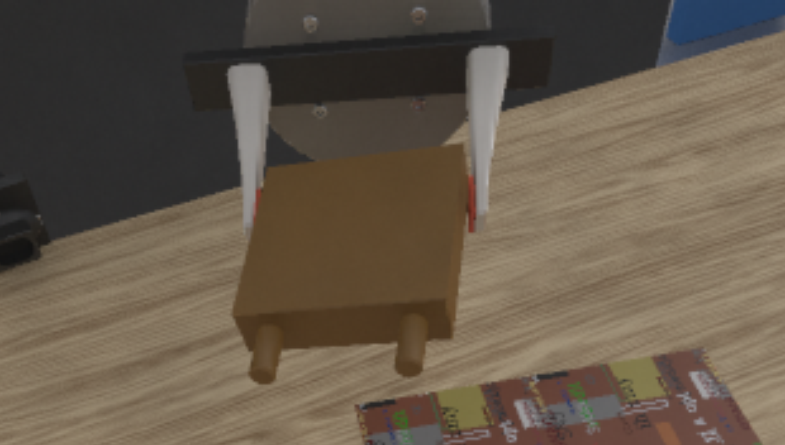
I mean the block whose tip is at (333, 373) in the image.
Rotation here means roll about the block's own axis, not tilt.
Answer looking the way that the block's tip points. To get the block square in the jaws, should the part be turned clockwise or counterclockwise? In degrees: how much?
counterclockwise, 8.6°
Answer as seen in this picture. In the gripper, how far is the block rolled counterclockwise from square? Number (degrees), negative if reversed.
+8.6
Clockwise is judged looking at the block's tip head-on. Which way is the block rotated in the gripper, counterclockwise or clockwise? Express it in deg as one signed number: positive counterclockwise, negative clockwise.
+8.6
